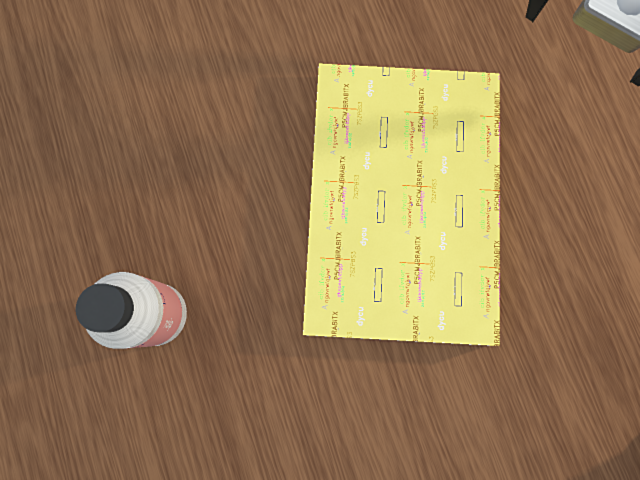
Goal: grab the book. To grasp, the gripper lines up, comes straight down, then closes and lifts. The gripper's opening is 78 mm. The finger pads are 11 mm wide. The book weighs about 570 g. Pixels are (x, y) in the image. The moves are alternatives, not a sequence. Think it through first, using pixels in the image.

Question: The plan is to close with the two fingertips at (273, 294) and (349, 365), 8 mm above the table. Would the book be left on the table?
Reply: Way in: clear.
The fingers overlap it by 15 mm from their tips.
They meet a corner or a slope.
That's too steep for friction to hold.
Answer: Yes

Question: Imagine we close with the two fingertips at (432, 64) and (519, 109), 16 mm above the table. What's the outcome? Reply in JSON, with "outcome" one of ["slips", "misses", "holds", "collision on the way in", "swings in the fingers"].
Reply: Way in: clear.
The fingers overlap it by 8 mm from their tips.
They meet a corner or a slope.
That's too steep for friction to hold.
Answer: {"outcome": "slips"}
